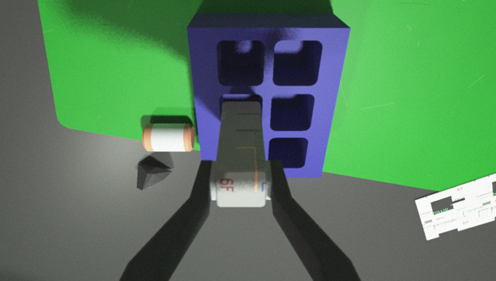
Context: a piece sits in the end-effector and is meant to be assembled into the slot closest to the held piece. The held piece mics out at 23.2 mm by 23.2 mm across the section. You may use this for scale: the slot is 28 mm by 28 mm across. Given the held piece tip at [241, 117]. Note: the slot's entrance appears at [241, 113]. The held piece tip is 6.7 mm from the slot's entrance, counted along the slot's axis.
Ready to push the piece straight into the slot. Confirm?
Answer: Yes. It's lined up and straight, so guide it straight in.
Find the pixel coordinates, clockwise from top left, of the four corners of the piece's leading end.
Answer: [223, 102], [259, 102], [258, 131], [225, 131]
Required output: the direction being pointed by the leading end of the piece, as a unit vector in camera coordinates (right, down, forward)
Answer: [-0.01, -0.57, 0.82]
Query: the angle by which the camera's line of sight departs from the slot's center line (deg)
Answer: 29°
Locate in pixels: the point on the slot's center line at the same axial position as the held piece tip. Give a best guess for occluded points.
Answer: [241, 118]
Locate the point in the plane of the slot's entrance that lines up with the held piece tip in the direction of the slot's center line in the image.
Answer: [241, 112]
